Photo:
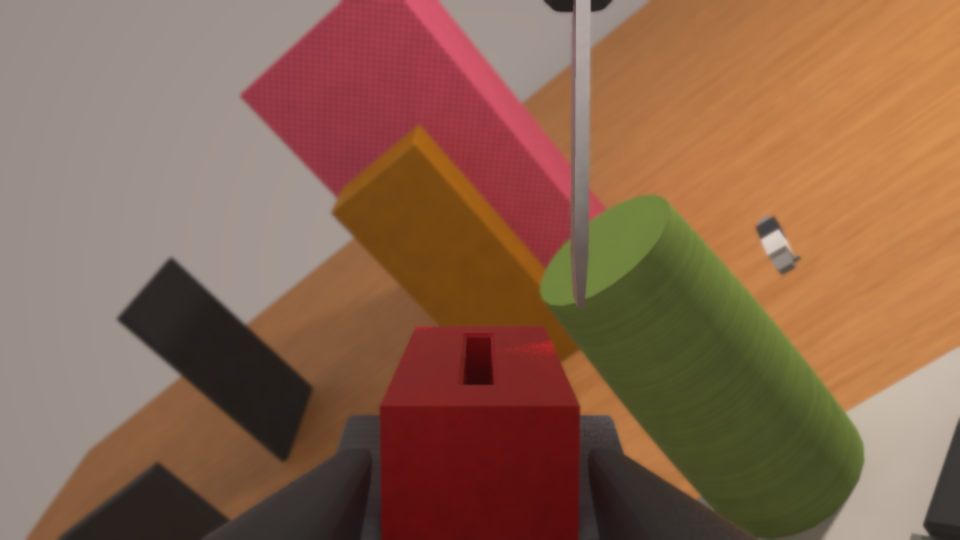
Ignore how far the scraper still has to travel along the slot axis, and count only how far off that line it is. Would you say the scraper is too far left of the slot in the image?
No

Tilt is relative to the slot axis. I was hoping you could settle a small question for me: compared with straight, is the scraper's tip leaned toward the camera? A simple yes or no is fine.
Yes

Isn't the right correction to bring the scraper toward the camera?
Yes

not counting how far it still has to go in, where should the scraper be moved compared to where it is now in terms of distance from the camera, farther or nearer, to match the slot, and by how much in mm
nearer, 27.7 mm
